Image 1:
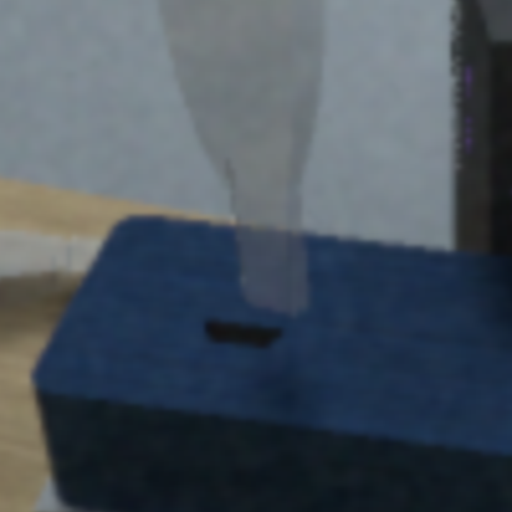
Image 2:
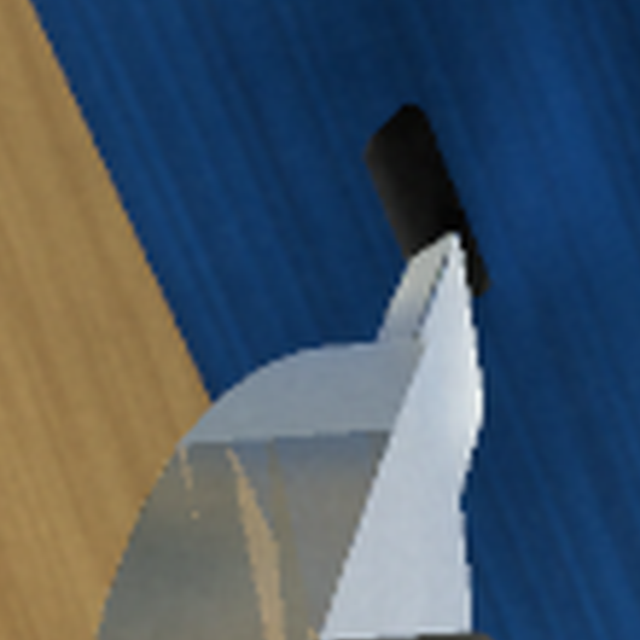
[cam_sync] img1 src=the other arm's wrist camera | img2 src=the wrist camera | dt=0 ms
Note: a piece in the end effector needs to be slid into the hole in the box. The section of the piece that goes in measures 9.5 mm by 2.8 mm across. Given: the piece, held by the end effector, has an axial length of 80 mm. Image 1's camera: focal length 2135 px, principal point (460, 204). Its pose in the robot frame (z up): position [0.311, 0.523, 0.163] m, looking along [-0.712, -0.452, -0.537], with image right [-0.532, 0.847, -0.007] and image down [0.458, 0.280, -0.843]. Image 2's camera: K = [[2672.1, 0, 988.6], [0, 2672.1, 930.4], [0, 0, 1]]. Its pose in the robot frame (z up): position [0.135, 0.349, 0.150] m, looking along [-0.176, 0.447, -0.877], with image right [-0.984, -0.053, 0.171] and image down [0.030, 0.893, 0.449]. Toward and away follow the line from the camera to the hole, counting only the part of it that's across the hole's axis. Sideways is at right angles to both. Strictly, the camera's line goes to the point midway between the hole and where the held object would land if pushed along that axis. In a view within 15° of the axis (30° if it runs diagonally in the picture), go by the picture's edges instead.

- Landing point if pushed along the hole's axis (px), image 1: (277, 339)

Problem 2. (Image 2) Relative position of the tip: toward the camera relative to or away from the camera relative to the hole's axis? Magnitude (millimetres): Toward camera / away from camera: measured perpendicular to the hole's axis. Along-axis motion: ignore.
Away, 3.5 mm

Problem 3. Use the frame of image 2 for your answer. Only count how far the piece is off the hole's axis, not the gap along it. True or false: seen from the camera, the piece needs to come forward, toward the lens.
True
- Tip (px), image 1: (273, 302)
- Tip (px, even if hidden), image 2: (445, 323)
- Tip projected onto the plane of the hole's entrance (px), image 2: (456, 291)
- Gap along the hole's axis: 6.2 mm
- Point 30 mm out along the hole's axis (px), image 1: (218, 145)
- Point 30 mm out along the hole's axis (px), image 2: (352, 373)
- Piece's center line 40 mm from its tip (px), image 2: (346, 607)
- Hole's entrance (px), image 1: (241, 334)

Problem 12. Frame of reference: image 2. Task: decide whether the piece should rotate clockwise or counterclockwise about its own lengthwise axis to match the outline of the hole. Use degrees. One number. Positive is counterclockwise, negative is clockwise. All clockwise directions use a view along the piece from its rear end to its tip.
13

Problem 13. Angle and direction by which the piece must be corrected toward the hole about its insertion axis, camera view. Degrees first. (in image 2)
13° counterclockwise
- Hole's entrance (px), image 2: (423, 208)
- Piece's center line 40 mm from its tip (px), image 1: (244, 35)
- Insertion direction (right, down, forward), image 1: [0.03, 0.79, 0.61]
